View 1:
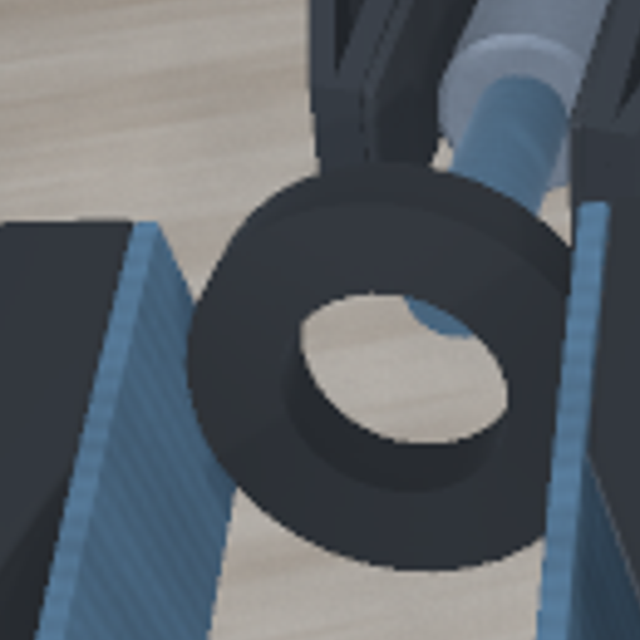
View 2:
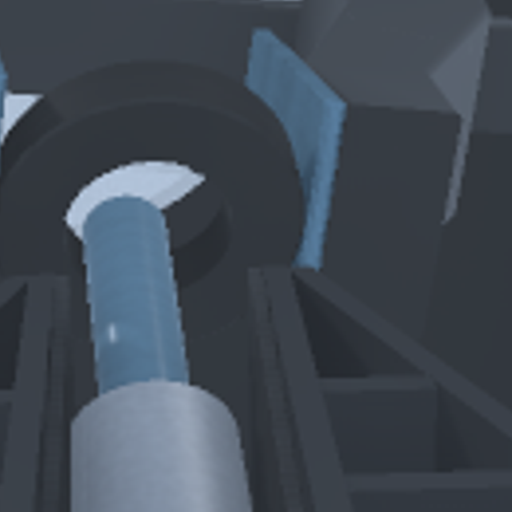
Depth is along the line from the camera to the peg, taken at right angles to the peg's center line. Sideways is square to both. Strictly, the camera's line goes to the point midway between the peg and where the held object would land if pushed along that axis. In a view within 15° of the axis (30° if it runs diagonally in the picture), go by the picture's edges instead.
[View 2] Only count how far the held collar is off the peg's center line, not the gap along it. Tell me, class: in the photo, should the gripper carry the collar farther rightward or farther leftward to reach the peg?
It should carry it farther leftward.
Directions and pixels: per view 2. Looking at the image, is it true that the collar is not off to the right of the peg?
No
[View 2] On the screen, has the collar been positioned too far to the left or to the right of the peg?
It has been positioned too far to the right.
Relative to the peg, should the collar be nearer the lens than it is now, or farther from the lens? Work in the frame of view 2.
Nearer
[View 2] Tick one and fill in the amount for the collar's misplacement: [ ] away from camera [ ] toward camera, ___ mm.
Away from camera, 3 mm
